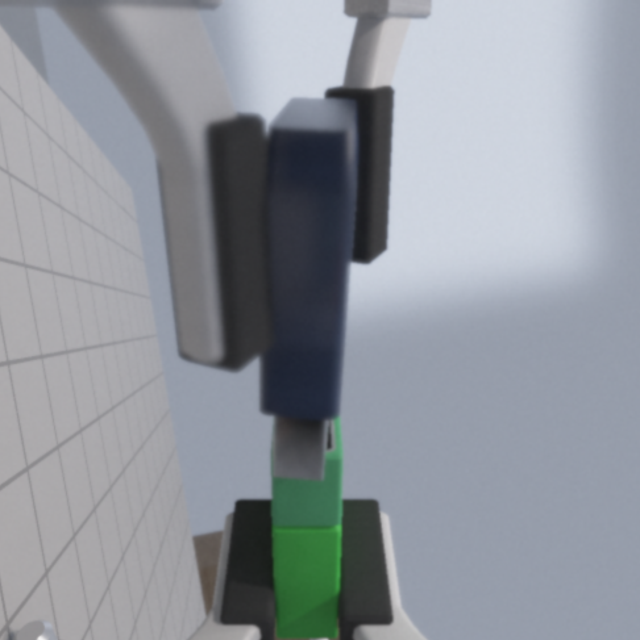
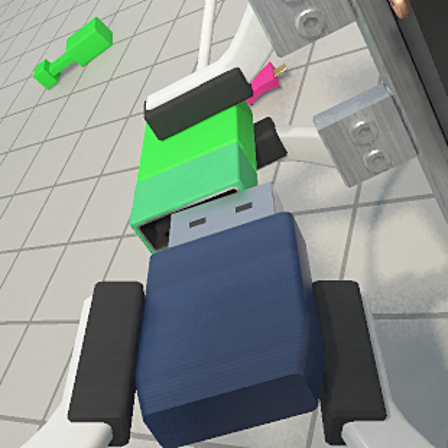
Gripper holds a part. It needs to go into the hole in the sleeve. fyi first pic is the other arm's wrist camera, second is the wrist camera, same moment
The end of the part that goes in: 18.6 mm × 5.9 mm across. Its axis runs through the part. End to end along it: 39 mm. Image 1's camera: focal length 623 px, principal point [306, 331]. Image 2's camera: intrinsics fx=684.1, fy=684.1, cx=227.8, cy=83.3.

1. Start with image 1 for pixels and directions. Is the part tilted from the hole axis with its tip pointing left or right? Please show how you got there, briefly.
Tip at [304, 432]
30 mm back along its center line: [314, 203]
If it were straight, that would be at [304, 201]
The difference has a component of 9.8 px right
At about 9.38 px/mm, that's 9.8 / 9.38 = 1.0 mm
Its rear end leans asin(1.0 / 30) = 2° that way, so its tip points left
=> Left

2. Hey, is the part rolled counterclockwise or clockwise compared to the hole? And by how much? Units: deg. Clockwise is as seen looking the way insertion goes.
Clockwise, 5°

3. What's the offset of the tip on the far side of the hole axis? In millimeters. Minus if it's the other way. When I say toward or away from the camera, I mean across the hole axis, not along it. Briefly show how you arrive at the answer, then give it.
Image 1: tip at [304, 432], hole at [306, 407]
Image 2: tip at [227, 209], hole at [194, 219]
Let g be the gap along the axis, d the offset away from image 1's camera, and s the offset to the right in image 1
s ≈ -0.3 mm
In image 1 it looks -3.1 mm out along the axis: 0.83 g + 0.55 d = -3.1
In image 2 it looks 5.5 mm across the axis (right is positive): -0.86 d - 0.5 s = 5.5
Solving: g = 0.4 mm, d = -6.2 mm
=> -6.2

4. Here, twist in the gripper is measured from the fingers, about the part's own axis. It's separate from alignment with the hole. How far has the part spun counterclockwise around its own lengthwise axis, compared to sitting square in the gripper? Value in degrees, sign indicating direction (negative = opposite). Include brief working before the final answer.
Across its tip, its midline runs from [282, 430] to [327, 433]
Square in the fingers, that would run from [284, 425] to [325, 438]
So it's rolled about 22° counterclockwise
=> +22
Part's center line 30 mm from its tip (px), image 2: [228, 350]
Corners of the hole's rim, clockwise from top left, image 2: [137, 226], [235, 187], [251, 213], [155, 250]
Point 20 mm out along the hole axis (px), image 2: [190, 310]
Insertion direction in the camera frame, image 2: [-0.01, -0.50, 0.86]
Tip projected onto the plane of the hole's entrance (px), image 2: [226, 208]
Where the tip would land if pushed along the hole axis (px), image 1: [304, 434]

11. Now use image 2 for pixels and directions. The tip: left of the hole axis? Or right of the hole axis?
Right
